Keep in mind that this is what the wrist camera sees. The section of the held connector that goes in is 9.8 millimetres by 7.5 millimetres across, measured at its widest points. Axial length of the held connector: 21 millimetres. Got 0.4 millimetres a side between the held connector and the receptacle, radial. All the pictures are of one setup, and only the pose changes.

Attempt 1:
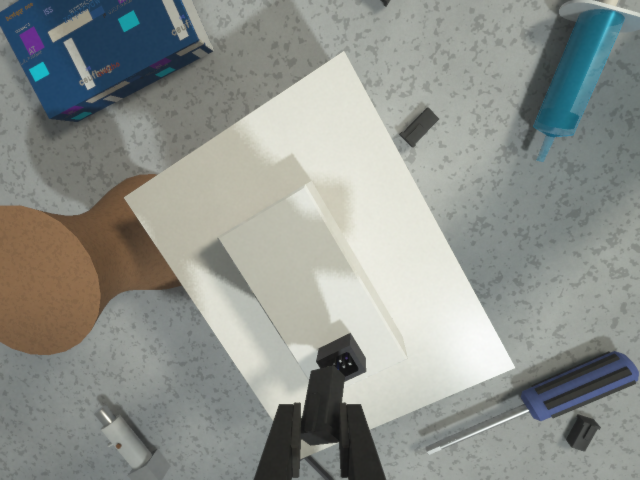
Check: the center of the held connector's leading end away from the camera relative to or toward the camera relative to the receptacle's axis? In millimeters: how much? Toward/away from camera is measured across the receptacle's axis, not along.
0 mm
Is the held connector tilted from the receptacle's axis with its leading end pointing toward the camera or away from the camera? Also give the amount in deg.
Toward, 28°
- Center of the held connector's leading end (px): (327, 373)
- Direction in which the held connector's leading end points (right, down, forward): [0.16, -0.65, 0.75]

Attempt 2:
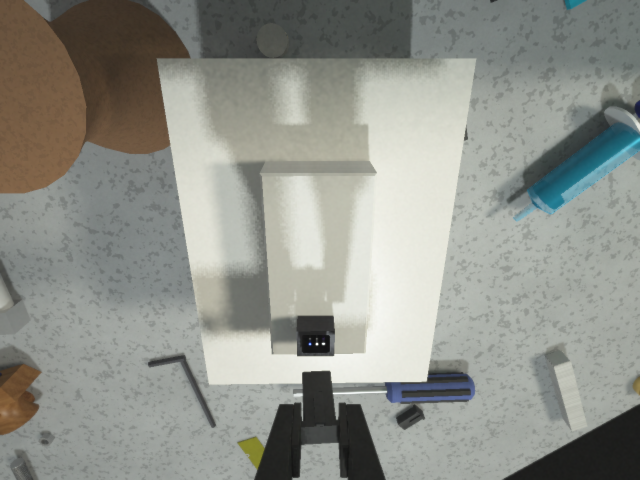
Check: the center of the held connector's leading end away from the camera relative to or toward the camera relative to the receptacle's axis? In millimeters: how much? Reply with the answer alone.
Away, 5 mm
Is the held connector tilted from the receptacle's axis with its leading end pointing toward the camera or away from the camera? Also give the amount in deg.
Toward, 4°
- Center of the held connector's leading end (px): (316, 378)
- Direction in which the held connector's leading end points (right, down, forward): [-0.06, -0.47, 0.88]

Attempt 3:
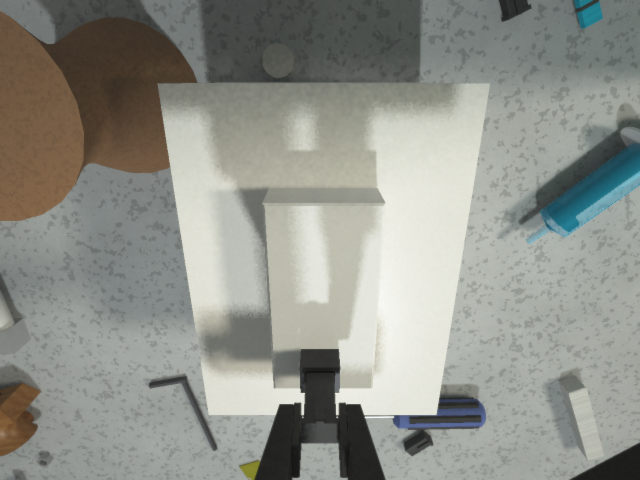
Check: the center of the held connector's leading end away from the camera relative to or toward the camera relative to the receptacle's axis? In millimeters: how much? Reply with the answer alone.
0 mm
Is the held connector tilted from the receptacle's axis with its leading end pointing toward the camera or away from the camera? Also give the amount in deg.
0°
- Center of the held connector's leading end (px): (320, 380)
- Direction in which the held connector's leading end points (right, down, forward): [0.00, -0.39, 0.92]

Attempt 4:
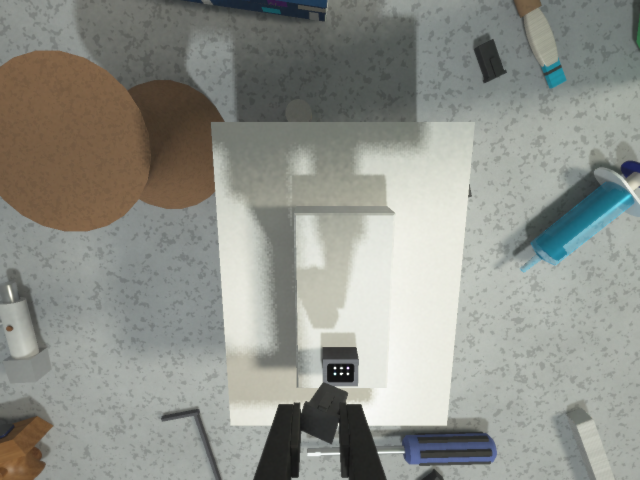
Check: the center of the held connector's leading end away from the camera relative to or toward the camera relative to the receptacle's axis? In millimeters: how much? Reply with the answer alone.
Toward, 1 mm
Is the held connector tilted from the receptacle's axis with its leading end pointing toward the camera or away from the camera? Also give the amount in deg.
Away, 16°
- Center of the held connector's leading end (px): (332, 396)
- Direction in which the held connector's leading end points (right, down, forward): [0.24, 0.03, 0.97]
